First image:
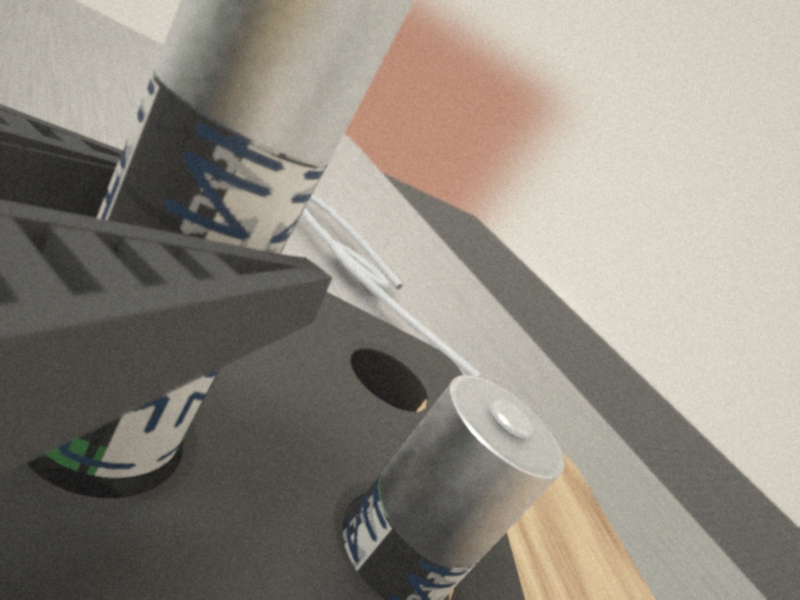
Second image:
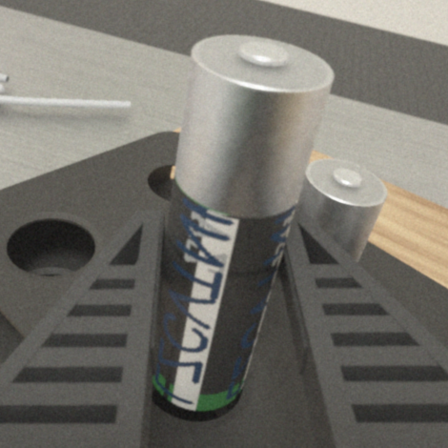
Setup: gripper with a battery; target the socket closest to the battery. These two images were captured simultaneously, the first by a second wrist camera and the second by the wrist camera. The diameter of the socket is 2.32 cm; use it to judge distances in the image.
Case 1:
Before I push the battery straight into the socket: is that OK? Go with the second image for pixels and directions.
Yes. It's lined up and straight, so guide it straight in.
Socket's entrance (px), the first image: (107, 429)
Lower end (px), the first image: (108, 421)
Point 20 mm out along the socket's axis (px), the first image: (158, 326)
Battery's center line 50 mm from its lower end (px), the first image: (252, 105)
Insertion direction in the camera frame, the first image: [-0.53, 0.77, 0.35]
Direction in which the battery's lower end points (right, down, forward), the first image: [-0.51, 0.79, 0.34]
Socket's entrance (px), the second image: (192, 369)
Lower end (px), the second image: (196, 366)
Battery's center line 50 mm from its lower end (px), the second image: (238, 172)
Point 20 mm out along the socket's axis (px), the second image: (209, 305)
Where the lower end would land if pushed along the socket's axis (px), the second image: (194, 373)
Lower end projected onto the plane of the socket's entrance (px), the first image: (102, 432)
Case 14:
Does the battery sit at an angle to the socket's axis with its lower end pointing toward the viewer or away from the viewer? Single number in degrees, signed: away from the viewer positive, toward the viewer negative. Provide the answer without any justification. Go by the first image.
-1.5
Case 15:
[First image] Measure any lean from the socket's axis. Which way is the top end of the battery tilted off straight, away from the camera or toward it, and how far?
Away from the camera, 1.5 degrees
